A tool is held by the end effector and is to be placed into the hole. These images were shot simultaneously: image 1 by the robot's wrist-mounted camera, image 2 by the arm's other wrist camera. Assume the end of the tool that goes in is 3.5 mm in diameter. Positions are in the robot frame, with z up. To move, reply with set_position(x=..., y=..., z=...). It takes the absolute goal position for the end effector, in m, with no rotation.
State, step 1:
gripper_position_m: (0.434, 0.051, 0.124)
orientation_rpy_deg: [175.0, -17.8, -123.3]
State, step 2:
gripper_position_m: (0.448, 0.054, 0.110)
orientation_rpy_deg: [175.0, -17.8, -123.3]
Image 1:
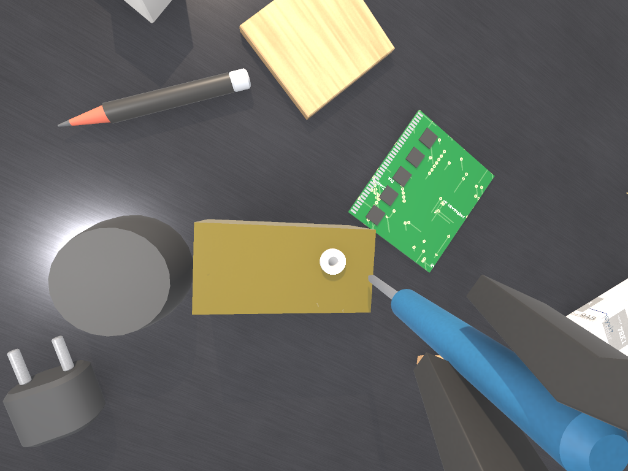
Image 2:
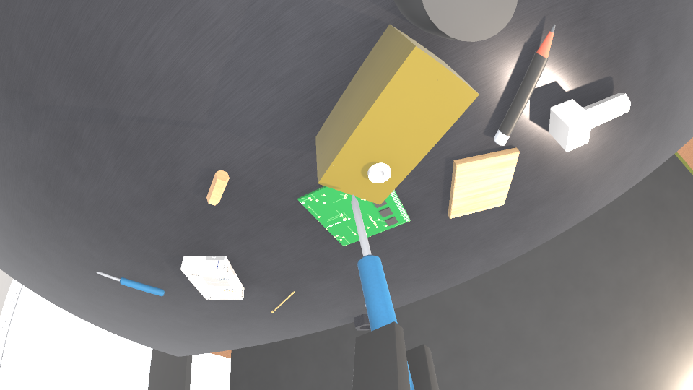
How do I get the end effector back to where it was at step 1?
set_position(x=0.434, y=0.051, z=0.124)
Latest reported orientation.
[175.0, -17.8, -123.3]
